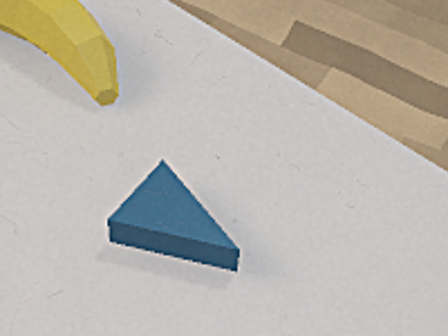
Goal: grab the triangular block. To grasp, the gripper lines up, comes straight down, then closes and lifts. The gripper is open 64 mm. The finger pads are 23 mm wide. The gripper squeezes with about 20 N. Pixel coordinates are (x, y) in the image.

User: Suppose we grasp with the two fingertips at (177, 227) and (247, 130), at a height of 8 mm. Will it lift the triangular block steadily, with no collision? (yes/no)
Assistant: no
